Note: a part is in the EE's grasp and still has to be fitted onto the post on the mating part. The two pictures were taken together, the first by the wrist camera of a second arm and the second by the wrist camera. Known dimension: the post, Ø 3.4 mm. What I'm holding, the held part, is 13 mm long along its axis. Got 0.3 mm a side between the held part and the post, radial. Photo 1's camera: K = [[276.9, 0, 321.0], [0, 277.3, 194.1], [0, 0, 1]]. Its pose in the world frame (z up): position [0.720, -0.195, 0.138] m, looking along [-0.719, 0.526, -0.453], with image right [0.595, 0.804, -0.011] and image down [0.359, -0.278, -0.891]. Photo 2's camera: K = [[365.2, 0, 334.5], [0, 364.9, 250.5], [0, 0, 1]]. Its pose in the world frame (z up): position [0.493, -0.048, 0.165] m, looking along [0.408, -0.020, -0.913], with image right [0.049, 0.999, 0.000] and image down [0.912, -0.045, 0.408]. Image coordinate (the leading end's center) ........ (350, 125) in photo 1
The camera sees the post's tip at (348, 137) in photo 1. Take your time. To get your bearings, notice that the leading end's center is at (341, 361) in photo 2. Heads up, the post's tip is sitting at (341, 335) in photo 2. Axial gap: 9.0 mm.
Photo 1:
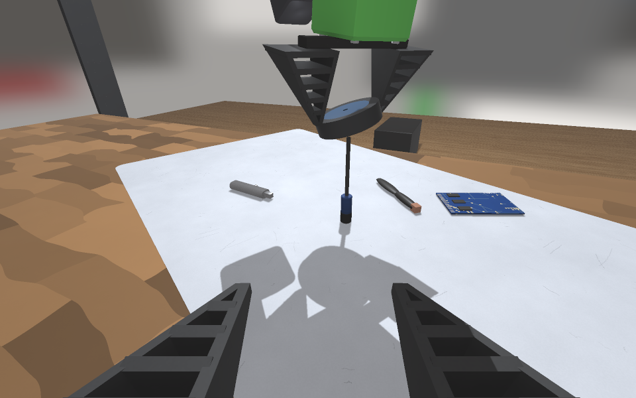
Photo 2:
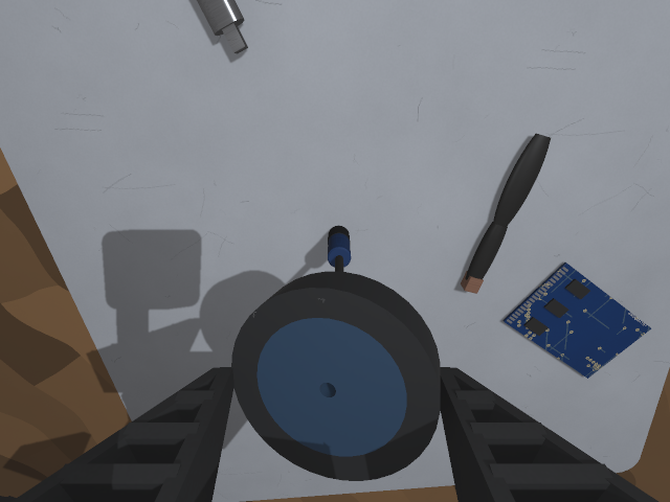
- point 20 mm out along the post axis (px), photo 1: (349, 111)
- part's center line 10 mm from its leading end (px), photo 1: (346, 113)
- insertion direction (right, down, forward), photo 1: [0.01, 0.89, 0.45]
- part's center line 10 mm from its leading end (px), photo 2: (331, 382)
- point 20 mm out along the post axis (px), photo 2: (342, 387)
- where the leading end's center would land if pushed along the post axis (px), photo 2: (341, 339)
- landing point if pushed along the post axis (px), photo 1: (349, 137)

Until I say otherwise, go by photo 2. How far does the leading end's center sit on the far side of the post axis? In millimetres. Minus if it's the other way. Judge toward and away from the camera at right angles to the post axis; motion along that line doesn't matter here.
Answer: 1

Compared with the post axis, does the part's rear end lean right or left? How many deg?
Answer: 15° left

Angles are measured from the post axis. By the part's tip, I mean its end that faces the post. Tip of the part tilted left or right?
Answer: Right

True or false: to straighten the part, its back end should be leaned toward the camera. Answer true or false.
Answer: false

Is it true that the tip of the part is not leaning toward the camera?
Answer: Yes
